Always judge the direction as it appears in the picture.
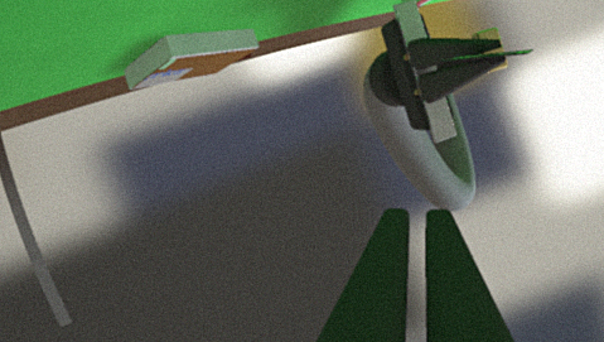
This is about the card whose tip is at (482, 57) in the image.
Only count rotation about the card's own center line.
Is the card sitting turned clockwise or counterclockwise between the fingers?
clockwise
